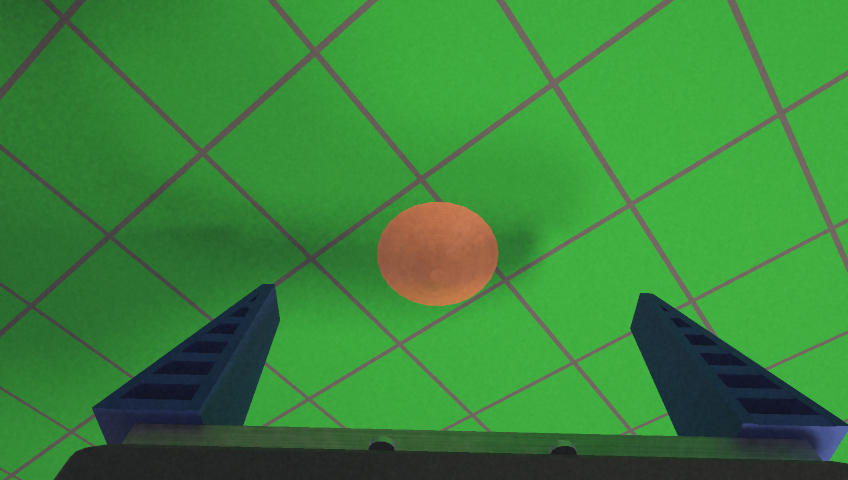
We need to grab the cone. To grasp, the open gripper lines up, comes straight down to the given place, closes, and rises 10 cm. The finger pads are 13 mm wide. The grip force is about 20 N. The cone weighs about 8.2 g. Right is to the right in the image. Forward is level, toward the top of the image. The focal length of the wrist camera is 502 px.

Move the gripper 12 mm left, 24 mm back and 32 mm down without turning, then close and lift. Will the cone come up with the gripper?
No

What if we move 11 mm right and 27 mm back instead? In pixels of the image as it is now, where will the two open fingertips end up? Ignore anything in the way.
(322, 371) and (651, 379)

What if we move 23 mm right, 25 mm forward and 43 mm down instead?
(366, 169) and (672, 176)

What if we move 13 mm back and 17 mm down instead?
(296, 304) and (609, 312)
